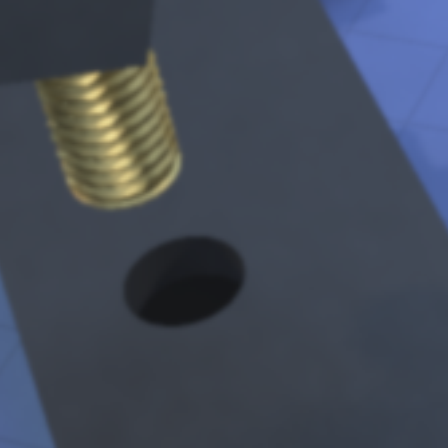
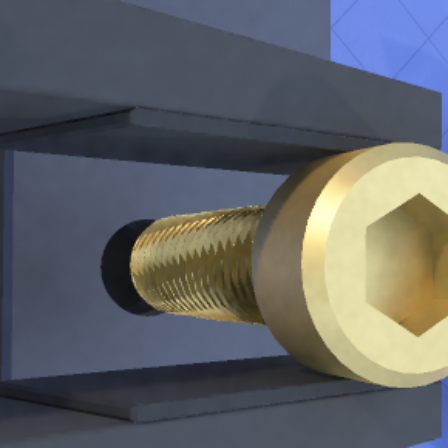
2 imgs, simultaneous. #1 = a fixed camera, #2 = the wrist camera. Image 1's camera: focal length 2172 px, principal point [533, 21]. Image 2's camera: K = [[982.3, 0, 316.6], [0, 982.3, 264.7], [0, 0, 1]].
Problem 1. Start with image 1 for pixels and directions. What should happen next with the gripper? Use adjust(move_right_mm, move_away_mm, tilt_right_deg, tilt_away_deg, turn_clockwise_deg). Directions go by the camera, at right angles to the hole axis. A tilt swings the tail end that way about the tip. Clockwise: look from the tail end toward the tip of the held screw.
adjust(2.6, -0.1, 0, 0, 0)
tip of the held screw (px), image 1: [125, 171]
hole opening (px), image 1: [184, 280]
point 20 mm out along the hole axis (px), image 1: [145, 146]
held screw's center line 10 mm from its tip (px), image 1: [104, 100]
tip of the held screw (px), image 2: [175, 265]
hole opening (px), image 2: [148, 267]
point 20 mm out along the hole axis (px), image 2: [203, 268]
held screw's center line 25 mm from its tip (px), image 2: [265, 265]
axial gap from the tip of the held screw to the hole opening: 17 mm
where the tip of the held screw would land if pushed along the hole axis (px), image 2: [130, 265]
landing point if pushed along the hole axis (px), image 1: [160, 287]
